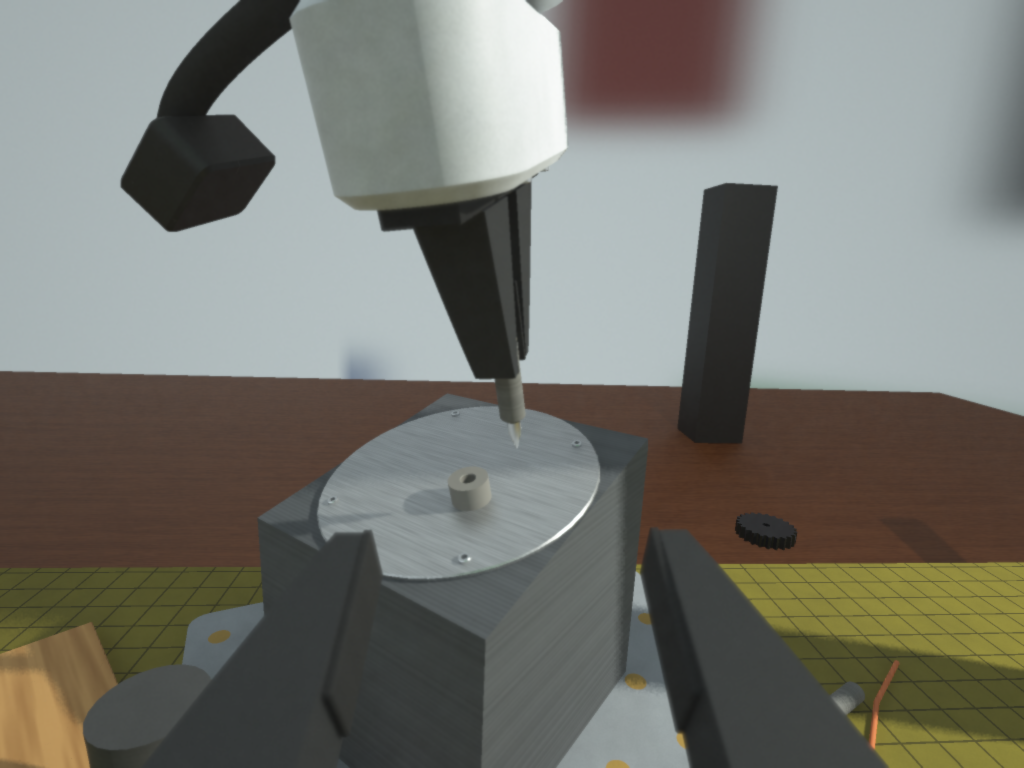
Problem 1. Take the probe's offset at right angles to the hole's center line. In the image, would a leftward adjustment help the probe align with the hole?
Yes
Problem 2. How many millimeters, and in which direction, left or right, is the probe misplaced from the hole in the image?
24 mm, right
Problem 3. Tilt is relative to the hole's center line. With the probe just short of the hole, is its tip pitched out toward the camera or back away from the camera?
Back away from the camera
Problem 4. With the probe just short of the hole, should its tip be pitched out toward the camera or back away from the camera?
Out toward the camera
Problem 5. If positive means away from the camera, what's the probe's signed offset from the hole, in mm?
-11 mm
